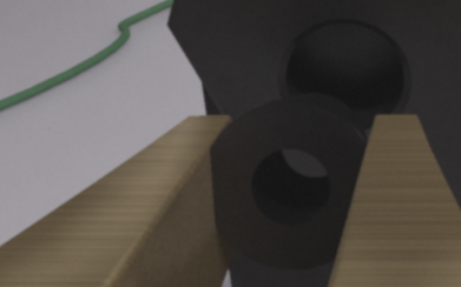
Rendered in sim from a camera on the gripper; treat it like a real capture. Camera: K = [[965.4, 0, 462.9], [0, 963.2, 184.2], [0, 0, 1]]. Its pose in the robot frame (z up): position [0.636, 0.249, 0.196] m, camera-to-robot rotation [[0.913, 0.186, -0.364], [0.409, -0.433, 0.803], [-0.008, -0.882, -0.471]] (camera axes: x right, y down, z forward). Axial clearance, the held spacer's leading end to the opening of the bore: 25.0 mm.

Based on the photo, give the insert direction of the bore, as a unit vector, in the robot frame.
[-0.48, 0.88, 0.00]

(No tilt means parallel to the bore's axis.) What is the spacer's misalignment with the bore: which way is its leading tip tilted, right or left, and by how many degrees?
Right, 4 degrees

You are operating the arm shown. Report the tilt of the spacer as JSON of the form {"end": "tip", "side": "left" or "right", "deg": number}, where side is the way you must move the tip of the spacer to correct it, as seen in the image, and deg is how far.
{"end": "tip", "side": "left", "deg": 4}

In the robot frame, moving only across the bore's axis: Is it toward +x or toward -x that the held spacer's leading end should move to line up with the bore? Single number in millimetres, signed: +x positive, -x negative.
3.7

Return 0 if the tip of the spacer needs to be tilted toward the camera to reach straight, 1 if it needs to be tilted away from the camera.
0

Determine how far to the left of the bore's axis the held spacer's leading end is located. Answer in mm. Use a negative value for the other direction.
4.1

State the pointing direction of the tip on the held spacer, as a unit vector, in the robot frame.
[-0.43, 0.87, -0.25]

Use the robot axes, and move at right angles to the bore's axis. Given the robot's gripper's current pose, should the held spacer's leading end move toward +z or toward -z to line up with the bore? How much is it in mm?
0.4 mm +z

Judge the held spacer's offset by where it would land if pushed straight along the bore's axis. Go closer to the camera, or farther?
Closer.

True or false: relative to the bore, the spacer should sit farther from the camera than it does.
False

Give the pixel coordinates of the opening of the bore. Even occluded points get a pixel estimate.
(345, 82)

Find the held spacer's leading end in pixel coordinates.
(314, 145)

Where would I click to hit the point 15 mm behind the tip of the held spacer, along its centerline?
(302, 166)

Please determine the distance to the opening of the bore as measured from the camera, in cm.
17.6 cm

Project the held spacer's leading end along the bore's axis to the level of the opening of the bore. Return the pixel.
(321, 85)
